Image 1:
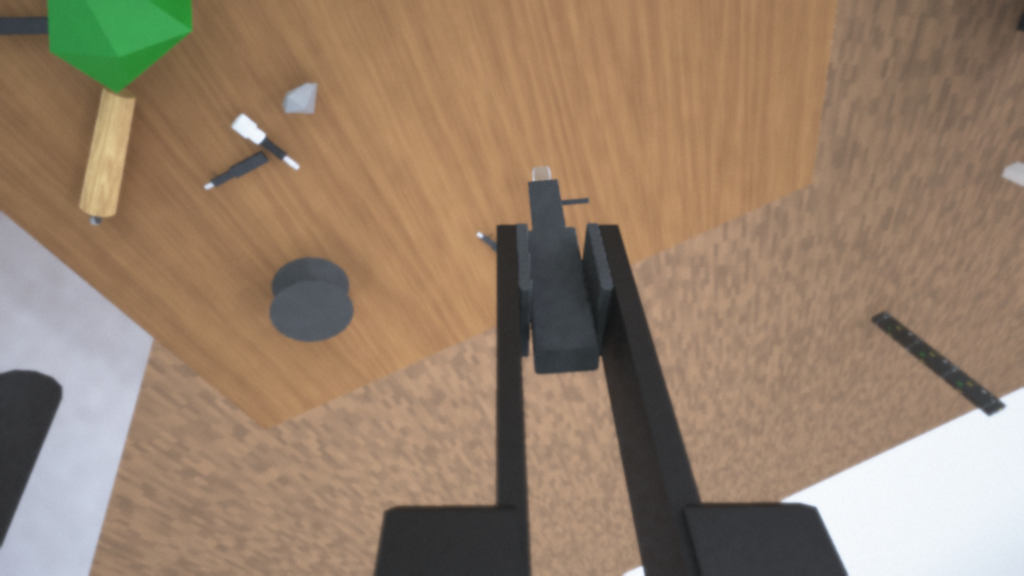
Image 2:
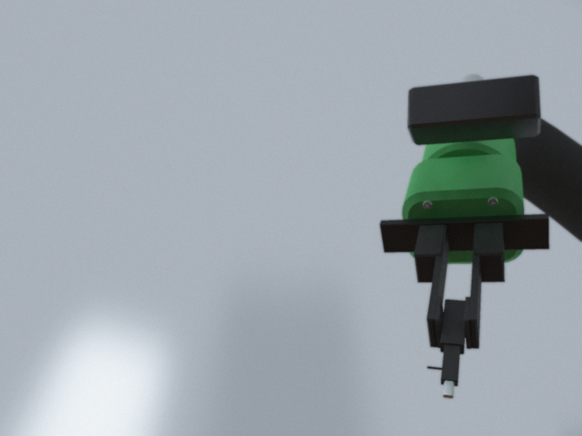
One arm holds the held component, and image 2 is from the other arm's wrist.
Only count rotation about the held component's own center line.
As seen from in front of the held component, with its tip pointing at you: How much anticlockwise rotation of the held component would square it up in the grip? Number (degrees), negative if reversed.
5
